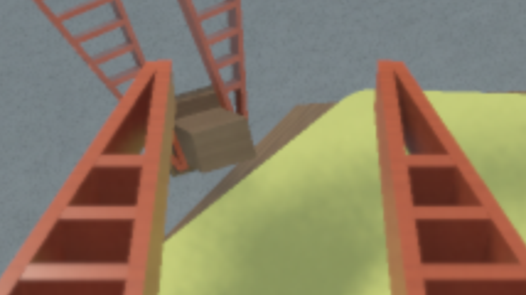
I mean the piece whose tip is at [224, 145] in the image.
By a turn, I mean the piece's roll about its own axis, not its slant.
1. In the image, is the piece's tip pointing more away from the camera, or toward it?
toward
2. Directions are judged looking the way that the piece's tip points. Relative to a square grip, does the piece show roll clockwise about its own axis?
no
